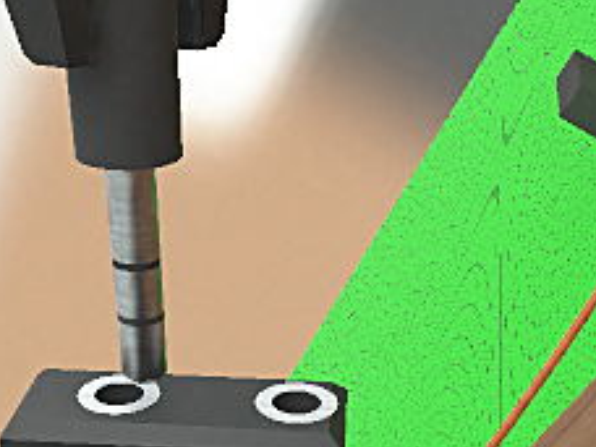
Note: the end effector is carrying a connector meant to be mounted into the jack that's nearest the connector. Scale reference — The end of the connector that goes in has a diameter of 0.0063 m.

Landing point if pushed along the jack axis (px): [146, 390]
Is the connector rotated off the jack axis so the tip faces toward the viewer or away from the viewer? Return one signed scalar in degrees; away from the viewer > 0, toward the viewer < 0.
0
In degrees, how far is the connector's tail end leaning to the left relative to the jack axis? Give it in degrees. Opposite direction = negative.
0
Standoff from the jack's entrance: 2.1 mm
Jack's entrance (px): [119, 394]
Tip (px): [145, 376]
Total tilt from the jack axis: 1 degree
